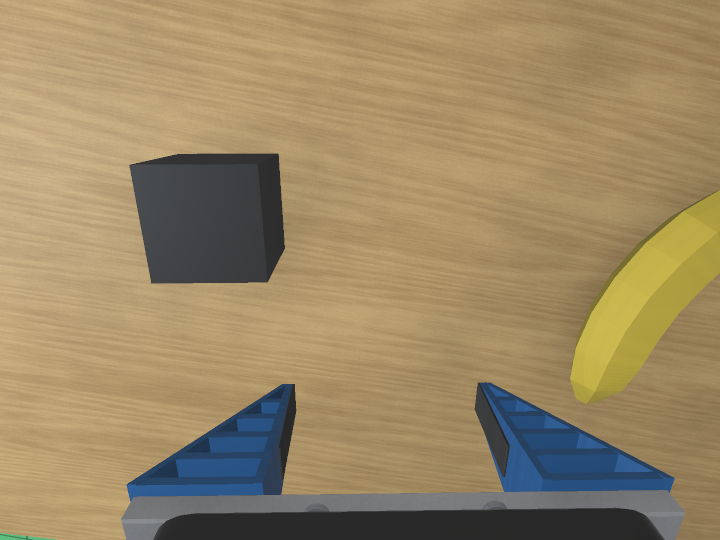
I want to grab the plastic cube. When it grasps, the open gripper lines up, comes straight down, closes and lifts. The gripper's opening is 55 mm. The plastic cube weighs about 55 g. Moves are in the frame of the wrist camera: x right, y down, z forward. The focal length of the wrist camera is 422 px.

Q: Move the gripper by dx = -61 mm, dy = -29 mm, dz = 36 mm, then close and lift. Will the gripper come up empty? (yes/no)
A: yes
